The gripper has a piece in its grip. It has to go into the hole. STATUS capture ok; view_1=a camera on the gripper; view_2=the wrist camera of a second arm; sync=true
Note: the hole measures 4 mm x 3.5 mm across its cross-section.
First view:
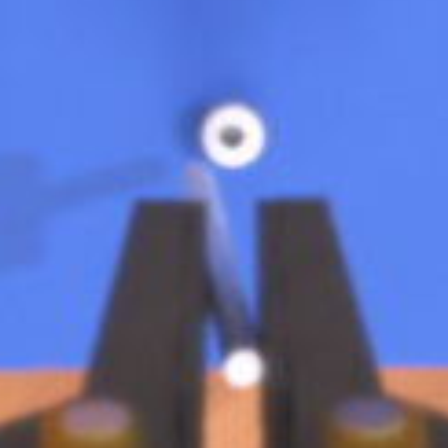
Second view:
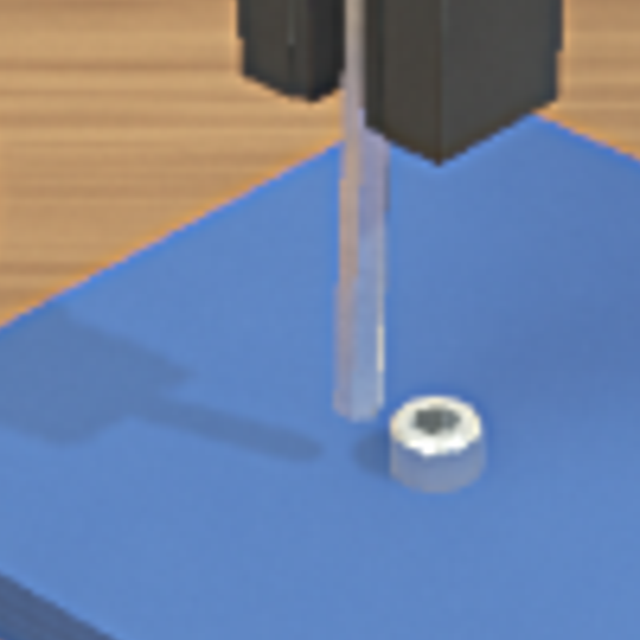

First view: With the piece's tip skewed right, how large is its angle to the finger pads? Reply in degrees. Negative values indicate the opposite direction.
-6
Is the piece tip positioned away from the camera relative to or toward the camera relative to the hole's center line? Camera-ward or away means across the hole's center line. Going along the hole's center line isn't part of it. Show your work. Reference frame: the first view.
The first view: tip at (196, 174), hole at (232, 137)
The second view: tip at (357, 408), hole at (435, 420)
Let g be the gap along the axis, d the offset away from the first view's camera, and s the offset to the right in the first view
s ≈ -4.0 mm
In the first view it looks 4.2 mm out along the axis: 0.3 g + 0.95 d + 0.03 s = 4.2
In the second view it looks 0.9 mm out along the axis: 0.83 g - 0.4 d - 0.39 s = 0.9
Solving: g = 1.2 mm, d = 4.2 mm
=> Away
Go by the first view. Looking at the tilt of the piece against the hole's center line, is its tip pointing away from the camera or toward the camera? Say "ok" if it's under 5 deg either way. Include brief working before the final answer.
If it were straight, the piece would be seen about 18° from end-on
It's seen about 21° from end-on
Its rear end leans 21 - 18 = 3° away from the camera, so its tip points toward the camera
=> ok
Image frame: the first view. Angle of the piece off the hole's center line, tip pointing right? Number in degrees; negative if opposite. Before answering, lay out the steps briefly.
Tip at (196, 174)
30 mm back along its center line: (223, 284)
If it were straight, that would be at (191, 272)
The difference has a component of 32.1 px right
At about 10.3 px/mm, that's 32.1 / 10.3 = 3.1 mm
Its rear end leans asin(3.1 / 30) = 6° that way, so its tip points left
=> -6
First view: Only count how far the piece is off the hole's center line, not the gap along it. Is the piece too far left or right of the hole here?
left
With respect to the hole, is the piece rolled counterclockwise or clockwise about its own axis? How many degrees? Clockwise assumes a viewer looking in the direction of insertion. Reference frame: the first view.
Unclear from this view: probably between 9 deg clockwise and 20 deg counterclockwise. A closer look or another angle would help.
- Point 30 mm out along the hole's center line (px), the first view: (233, 228)
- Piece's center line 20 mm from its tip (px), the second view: (365, 191)
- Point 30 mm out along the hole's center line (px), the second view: (433, 64)
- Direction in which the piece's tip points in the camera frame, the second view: [-0.07, 0.78, 0.62]
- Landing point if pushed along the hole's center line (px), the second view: (357, 422)
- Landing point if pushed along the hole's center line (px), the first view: (196, 171)
